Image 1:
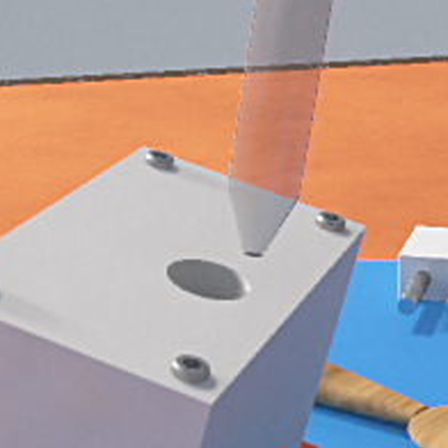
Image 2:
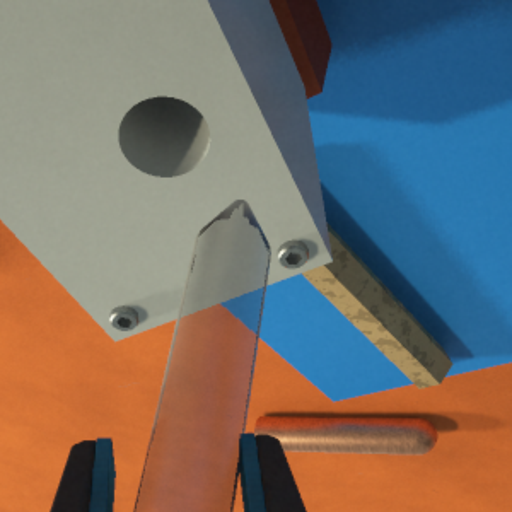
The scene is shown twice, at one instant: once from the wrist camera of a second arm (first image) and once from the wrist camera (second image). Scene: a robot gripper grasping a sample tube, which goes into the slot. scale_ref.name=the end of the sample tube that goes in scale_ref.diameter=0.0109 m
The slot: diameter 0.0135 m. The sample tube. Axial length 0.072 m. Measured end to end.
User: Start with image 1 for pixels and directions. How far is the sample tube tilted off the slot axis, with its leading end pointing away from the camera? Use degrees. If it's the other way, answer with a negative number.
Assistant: -10.3
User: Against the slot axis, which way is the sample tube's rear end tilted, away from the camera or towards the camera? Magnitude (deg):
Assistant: 10.3° away
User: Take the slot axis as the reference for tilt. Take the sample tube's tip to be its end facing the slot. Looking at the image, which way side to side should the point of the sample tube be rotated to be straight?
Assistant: Left
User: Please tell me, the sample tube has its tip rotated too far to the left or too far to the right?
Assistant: Too far to the right.
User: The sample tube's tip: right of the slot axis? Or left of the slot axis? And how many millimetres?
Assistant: 5.7 mm right
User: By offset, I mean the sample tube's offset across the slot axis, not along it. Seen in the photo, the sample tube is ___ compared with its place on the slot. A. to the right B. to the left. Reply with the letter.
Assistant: A
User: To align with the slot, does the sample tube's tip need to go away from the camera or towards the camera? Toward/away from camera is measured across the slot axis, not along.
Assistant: Away
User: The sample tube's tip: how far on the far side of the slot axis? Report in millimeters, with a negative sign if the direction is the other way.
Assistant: -9.7
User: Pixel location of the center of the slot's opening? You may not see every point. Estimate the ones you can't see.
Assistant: (208, 279)
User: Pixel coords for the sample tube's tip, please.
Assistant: (252, 254)
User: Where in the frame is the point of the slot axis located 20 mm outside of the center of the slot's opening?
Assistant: (237, 164)
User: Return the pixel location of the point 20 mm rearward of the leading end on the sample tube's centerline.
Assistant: (274, 123)
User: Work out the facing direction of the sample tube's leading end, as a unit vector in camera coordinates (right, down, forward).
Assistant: [-0.15, 0.96, 0.23]
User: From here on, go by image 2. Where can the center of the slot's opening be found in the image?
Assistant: (164, 139)
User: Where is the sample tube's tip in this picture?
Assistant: (240, 207)
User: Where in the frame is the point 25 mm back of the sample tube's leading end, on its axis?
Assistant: (217, 330)
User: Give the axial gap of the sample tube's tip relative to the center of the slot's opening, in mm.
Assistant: 10.4
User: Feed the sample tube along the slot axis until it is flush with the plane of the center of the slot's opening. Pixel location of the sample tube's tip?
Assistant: (236, 159)
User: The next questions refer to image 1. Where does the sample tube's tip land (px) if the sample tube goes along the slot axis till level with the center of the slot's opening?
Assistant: (236, 315)
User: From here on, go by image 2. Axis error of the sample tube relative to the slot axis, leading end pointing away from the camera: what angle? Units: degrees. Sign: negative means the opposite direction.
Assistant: 4.8
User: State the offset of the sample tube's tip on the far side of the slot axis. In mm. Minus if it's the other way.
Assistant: 4.1
